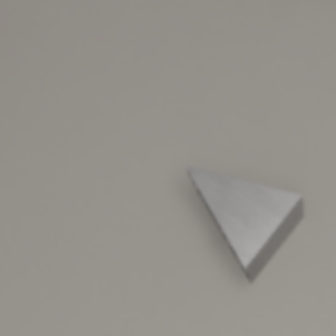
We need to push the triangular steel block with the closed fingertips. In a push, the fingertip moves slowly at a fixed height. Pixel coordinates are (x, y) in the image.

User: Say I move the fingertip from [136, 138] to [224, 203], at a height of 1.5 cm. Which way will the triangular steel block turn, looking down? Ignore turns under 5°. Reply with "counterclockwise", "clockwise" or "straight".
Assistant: straight
